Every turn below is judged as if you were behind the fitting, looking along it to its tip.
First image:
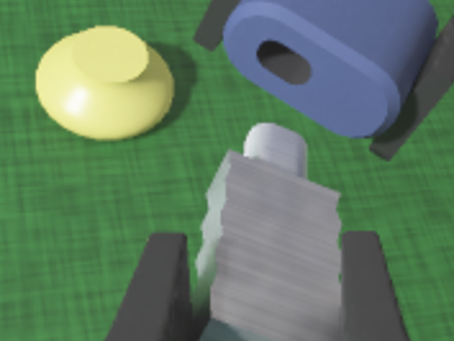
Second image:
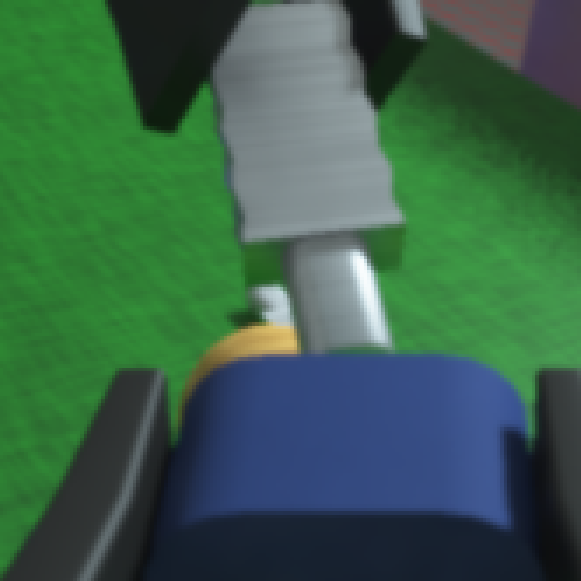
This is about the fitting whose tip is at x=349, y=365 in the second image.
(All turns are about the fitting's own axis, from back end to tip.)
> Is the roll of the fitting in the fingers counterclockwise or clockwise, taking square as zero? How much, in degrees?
Clockwise, 25.2°
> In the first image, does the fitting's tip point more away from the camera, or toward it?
Away
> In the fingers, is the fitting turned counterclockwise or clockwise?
Clockwise
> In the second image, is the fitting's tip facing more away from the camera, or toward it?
Toward
